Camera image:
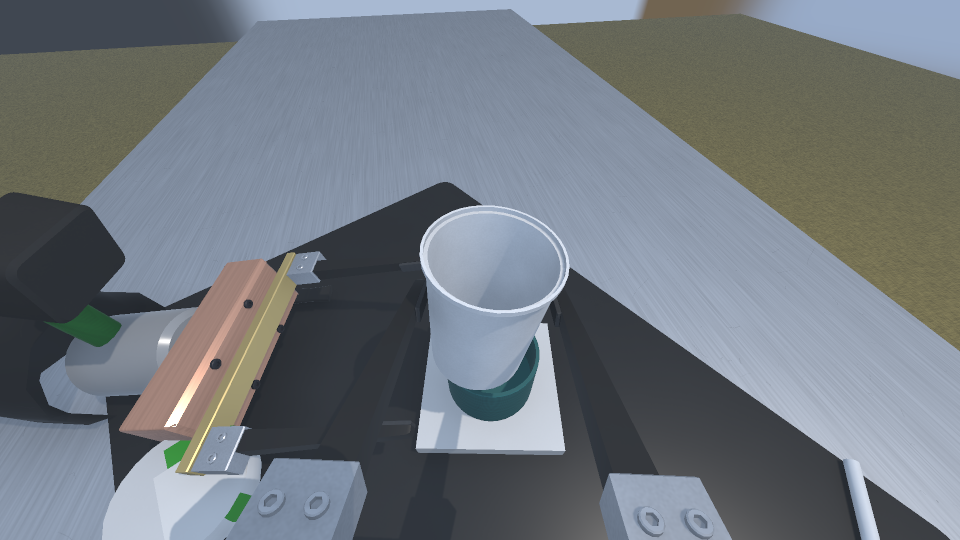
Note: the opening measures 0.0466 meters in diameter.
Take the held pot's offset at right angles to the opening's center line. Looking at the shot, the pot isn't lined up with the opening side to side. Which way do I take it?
Right
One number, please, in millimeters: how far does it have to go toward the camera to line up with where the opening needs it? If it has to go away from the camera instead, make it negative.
-4.8 mm
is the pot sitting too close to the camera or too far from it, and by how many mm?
too close to the camera, 4.8 mm
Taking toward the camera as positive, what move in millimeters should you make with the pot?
-4.8 mm
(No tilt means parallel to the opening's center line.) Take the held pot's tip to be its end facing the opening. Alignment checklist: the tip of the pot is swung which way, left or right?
left
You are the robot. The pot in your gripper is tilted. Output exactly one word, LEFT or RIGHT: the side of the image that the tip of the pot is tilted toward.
LEFT
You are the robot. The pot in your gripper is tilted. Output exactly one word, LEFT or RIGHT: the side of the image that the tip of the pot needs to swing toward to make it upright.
RIGHT
